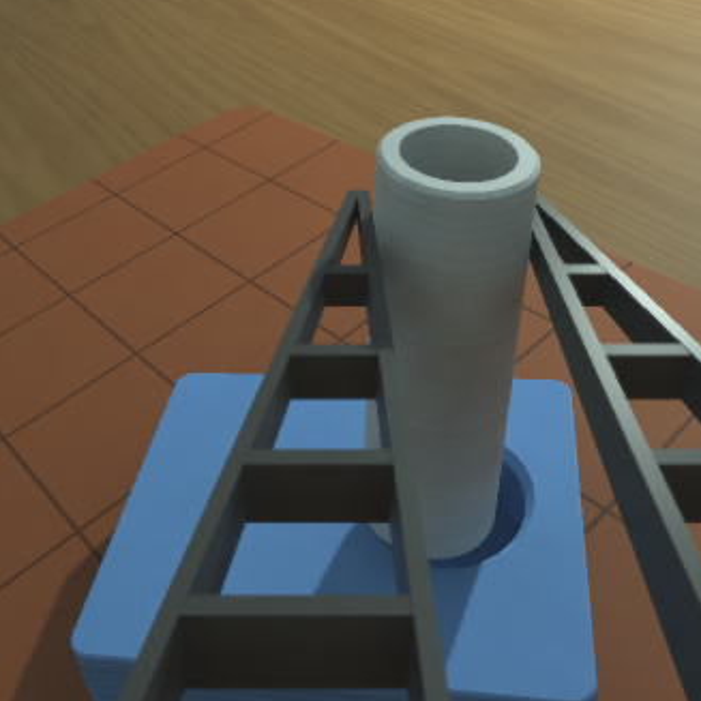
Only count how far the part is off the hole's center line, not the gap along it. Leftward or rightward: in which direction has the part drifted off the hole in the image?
Leftward

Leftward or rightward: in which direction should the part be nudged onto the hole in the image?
Rightward

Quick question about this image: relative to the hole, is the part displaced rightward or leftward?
It's displaced leftward.

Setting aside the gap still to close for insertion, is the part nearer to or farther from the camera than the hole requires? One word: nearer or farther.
nearer

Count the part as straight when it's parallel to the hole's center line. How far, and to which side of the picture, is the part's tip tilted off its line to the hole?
9.2° to the left

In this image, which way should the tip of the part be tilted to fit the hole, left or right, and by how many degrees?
Right, 9.2 degrees

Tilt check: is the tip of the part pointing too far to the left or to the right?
left
